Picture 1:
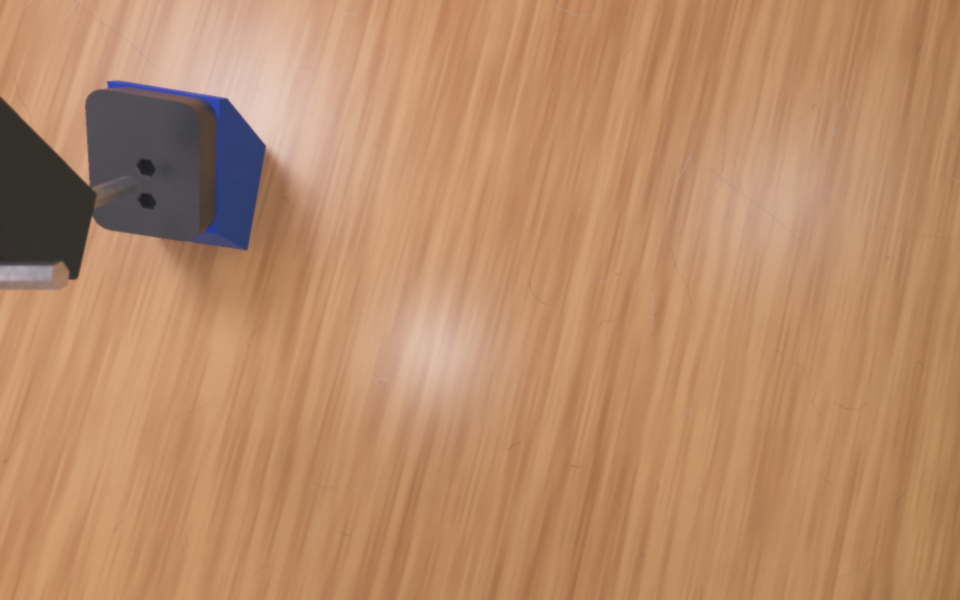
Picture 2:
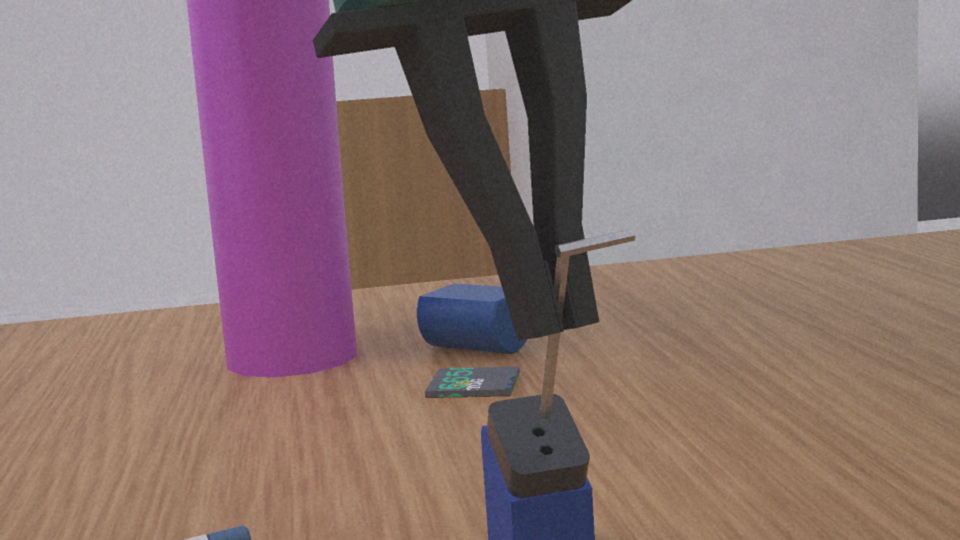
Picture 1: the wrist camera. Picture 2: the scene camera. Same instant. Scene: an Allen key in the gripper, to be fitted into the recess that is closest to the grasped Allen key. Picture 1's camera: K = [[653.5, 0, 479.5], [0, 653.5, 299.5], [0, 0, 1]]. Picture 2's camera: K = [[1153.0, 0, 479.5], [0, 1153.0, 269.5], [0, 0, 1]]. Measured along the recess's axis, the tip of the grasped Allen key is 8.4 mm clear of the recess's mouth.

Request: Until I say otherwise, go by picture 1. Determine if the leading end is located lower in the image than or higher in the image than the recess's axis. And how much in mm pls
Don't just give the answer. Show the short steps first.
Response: Leading end at (130, 183), recess at (145, 168)
Gap along the axis ≈ 8.4 mm
Pushed straight in, it lands at (148, 176)
Its miss has a component of 8.5 px toward the bottom of the picture
Scale that way ≈ 4.6 px/mm
Offset = 8.5 / 4.6 = 1.8 mm
Final answer: Lower, 1.8 mm
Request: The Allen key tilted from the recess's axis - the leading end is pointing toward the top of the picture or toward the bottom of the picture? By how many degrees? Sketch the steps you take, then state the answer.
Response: Leading end at (130, 183)
10 mm back along its center line: (106, 192)
If it were straight, that would be at (106, 192)
The difference has a component of 0.0 px toward the bottom of the picture
At about 5.18 px/mm, that's 0.0 / 5.18 = 0.0 mm
Its tail end leans asin(0.0 / 10) = 0° that way
Final answer: 0 degrees
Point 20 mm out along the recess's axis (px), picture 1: (98, 185)
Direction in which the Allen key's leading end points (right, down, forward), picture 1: [0.00, -0.36, 0.93]
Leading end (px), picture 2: (544, 415)
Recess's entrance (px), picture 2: (538, 431)
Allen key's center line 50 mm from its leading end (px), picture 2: (559, 286)
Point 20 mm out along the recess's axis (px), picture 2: (544, 384)
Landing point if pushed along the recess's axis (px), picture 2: (542, 435)
